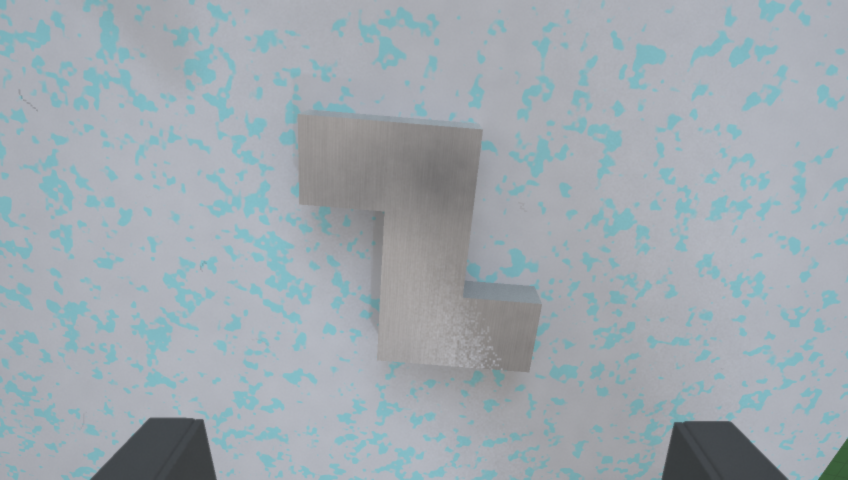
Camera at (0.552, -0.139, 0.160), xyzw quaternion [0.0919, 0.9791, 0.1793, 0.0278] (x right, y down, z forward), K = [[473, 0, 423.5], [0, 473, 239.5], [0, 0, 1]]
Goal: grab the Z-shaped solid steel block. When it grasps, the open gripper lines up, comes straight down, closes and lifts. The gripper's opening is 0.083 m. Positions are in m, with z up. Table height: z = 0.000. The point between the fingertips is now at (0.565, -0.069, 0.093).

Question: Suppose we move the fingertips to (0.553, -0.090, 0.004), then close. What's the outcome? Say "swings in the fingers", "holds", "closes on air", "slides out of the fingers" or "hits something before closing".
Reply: hits something before closing

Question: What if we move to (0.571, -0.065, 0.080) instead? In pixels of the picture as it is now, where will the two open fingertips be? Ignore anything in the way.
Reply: (220, 435) and (605, 438)
